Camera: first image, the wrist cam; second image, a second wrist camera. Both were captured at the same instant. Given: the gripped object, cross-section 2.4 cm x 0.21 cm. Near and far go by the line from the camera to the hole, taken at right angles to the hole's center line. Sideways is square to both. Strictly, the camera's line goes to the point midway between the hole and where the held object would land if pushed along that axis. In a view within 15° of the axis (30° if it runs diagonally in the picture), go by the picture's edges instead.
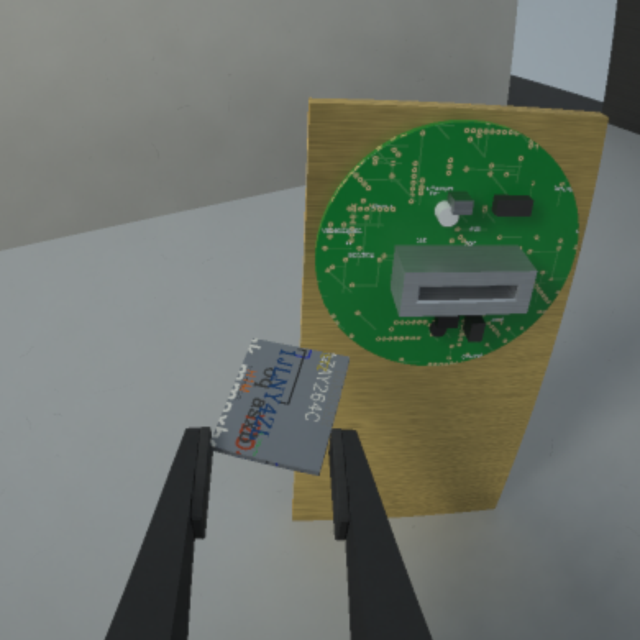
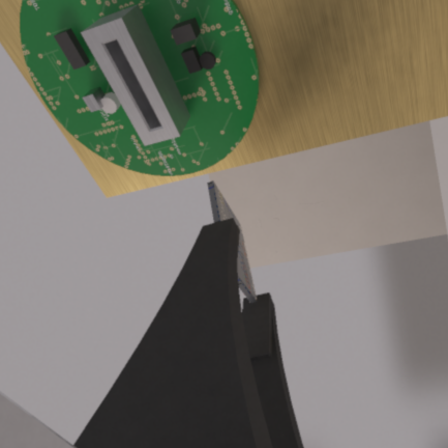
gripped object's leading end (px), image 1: (300, 349)
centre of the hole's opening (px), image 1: (469, 294)
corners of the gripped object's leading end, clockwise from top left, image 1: (253, 337), (350, 356), (349, 361), (253, 342)
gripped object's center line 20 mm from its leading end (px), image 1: (278, 416)
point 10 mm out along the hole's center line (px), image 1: (480, 316)
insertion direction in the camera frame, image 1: [0.00, -0.41, 0.91]
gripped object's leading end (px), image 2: (225, 204)
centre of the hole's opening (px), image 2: (134, 88)
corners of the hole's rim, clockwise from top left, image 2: (103, 44), (115, 40), (161, 127), (150, 130)
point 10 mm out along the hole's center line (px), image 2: (122, 102)
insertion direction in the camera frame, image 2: [0.08, -0.67, 0.74]
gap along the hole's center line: 0.005 m
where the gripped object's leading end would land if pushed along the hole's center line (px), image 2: (227, 195)
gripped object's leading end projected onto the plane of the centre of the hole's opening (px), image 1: (300, 336)

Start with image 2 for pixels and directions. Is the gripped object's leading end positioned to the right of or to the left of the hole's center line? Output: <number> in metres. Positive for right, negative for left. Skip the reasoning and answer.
0.039

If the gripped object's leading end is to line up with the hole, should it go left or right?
left

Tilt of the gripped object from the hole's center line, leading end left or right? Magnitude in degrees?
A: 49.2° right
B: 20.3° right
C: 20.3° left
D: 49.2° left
C

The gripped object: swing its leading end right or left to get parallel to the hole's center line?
right

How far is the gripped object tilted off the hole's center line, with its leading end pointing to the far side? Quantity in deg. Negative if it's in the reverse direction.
-1.0

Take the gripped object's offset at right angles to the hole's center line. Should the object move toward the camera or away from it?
toward

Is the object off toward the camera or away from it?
away

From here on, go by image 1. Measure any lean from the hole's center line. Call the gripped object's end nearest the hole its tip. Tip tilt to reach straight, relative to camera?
7.5° away from the camera.

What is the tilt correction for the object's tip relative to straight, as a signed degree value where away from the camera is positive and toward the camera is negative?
+7.5°
